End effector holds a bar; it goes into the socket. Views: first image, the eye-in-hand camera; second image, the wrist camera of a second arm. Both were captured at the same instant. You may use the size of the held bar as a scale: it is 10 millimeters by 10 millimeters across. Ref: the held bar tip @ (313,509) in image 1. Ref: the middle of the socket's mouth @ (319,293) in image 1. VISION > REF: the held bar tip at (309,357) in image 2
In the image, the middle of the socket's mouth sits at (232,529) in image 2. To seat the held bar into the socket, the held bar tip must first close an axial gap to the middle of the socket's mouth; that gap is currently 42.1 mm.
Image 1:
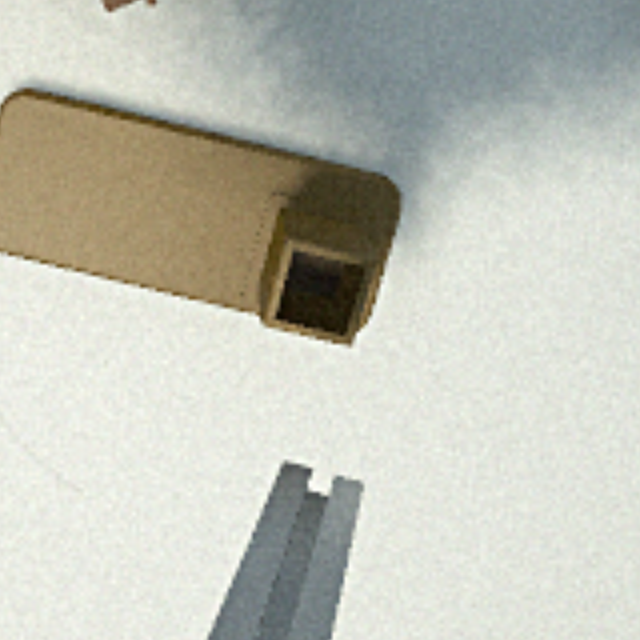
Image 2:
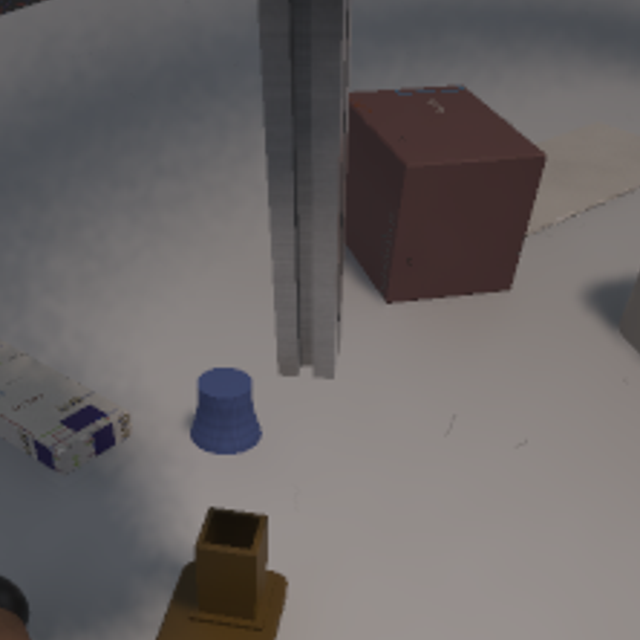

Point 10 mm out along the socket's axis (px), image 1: (325,313)
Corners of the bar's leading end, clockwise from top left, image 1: (283,460), (364,482), (342,556), (263,534)
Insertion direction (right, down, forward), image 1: [0.03, -0.24, 0.97]
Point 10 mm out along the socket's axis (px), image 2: (231,493)
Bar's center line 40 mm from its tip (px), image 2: (307,98)
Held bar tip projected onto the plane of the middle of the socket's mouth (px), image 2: (297,539)
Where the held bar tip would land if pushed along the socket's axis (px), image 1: (293,385)
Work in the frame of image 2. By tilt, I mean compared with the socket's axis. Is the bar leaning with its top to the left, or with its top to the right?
Top to the left
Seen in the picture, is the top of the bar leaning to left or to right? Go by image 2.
left
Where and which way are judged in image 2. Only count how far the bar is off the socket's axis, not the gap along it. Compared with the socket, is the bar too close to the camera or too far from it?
Too close
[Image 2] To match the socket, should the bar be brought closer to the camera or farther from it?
Farther
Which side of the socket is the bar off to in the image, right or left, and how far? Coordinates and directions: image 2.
Right, 15 mm
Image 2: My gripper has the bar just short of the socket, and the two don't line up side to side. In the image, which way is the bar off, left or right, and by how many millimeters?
Right, 15 mm
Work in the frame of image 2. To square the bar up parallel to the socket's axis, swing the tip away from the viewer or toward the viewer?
Toward
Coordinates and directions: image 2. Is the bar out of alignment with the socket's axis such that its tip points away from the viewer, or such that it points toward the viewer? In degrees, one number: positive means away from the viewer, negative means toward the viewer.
10.9
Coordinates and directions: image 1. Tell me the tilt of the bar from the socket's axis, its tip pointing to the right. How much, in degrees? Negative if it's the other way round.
9.1
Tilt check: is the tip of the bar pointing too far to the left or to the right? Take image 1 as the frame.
right
